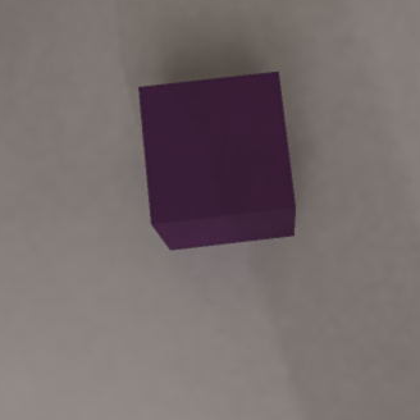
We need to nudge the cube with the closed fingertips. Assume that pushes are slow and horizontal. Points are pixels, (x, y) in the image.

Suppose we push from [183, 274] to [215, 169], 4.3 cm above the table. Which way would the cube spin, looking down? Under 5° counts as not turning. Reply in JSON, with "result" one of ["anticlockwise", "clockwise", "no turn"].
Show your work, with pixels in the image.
In the image, it goes mostly up.
The center of mass is at [221, 166]. Projected to the push's height, it's at [218, 154].
The push's line passes through the center of mass.
Pushing up, through the center of mass, slides it with almost no turn.
Answer: {"result": "no turn"}
